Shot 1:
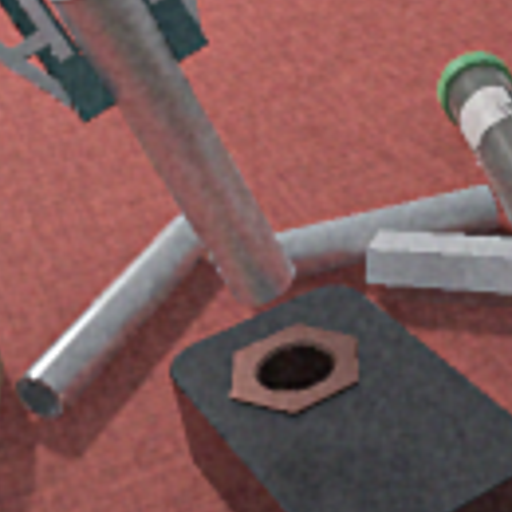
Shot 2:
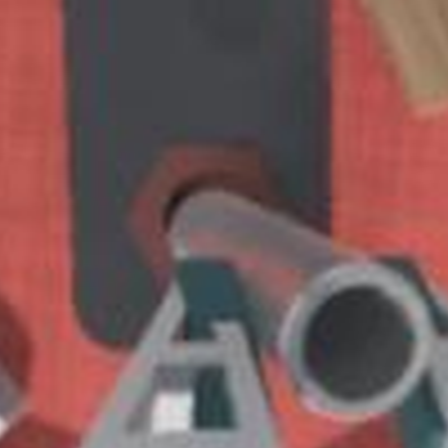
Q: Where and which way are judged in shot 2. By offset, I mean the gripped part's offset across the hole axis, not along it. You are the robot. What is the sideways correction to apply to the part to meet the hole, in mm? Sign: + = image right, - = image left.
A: -3.4 mm
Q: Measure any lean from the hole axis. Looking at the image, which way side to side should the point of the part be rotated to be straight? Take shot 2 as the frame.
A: Right
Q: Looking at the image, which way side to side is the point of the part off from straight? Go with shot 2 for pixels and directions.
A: Left
